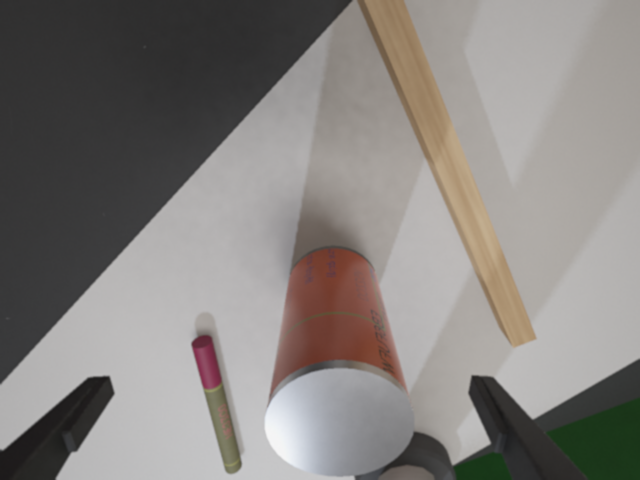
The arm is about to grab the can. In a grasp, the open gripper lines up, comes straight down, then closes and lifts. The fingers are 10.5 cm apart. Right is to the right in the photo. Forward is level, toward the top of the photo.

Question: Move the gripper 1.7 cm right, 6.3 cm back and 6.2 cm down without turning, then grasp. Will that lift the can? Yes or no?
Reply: Yes

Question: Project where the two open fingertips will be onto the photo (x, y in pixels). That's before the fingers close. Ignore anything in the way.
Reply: (234, 387) and (439, 387)

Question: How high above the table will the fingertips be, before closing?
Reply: 9.5 cm

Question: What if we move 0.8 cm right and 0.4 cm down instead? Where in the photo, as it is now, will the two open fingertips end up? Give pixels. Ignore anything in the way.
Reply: (147, 374) and (492, 373)

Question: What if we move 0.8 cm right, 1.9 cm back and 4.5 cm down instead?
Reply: (195, 339) and (443, 338)

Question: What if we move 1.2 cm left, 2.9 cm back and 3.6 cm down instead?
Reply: (143, 372) and (397, 372)

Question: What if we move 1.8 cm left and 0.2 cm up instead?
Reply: (49, 388) and (409, 388)

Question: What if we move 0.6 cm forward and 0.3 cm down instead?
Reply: (113, 361) and (468, 361)

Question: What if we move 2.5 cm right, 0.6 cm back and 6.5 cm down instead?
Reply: (241, 288) and (471, 288)

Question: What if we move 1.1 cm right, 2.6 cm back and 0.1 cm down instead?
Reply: (164, 442) and (488, 442)
